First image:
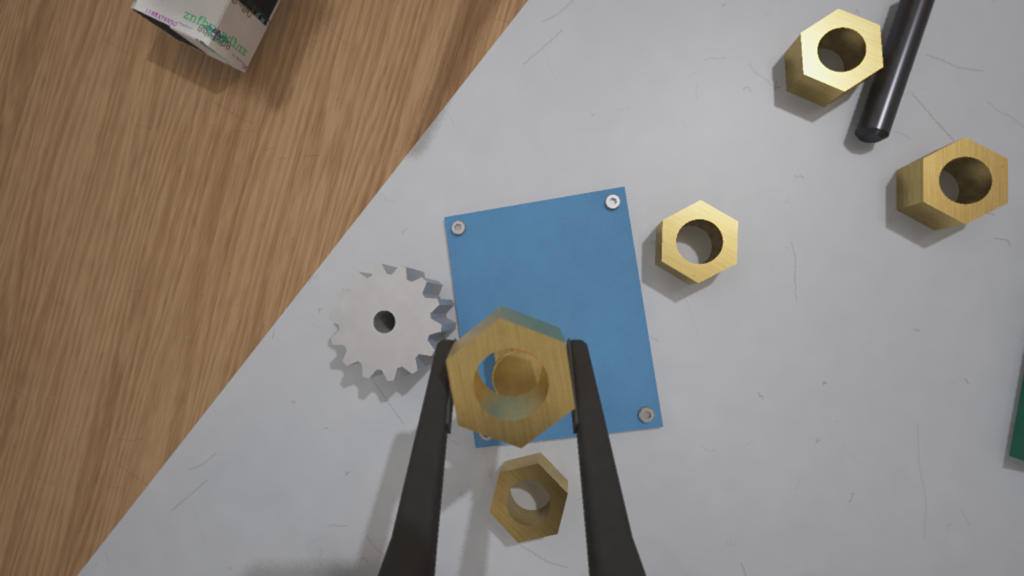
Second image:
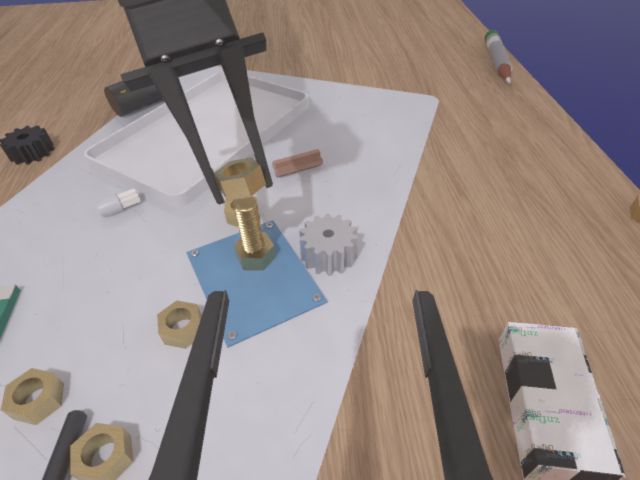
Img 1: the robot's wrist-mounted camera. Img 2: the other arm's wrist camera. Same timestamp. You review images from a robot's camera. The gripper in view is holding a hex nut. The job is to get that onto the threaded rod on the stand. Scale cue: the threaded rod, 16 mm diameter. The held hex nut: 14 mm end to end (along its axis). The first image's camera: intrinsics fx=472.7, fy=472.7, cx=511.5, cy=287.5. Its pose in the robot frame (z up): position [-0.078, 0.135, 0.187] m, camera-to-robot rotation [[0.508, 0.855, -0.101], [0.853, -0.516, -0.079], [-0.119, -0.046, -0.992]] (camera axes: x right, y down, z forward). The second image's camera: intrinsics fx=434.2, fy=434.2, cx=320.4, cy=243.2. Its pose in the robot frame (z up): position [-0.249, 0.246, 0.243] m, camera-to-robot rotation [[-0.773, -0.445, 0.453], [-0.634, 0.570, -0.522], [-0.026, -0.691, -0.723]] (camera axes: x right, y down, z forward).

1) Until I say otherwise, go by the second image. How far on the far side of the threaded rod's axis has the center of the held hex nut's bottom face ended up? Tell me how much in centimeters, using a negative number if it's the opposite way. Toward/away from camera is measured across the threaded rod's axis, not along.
-0.57

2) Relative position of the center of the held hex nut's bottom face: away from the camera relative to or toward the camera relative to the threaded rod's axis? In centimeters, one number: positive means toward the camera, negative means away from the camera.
0.57

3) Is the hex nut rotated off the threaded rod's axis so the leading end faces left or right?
right

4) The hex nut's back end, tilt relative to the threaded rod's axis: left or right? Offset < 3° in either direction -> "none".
left

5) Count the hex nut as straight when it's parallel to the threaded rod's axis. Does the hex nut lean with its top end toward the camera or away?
away
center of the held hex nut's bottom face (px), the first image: (511,364)
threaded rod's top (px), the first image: (519,378)
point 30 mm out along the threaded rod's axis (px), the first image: (504,398)
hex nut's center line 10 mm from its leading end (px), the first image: (511,378)
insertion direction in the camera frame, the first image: [0.12, 0.05, 0.99]
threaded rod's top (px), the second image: (245,202)
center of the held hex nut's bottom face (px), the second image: (243,188)
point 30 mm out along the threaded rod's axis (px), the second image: (237,165)
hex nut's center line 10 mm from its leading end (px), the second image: (238,174)
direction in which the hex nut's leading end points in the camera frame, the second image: [0.20, 0.78, 0.59]
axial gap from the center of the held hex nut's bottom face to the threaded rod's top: 1.67 cm
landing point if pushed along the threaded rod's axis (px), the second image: (247,208)
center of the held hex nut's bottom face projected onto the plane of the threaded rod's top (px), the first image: (518,357)

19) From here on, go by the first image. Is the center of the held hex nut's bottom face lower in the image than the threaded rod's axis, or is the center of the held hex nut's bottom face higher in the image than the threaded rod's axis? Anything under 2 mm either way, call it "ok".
higher
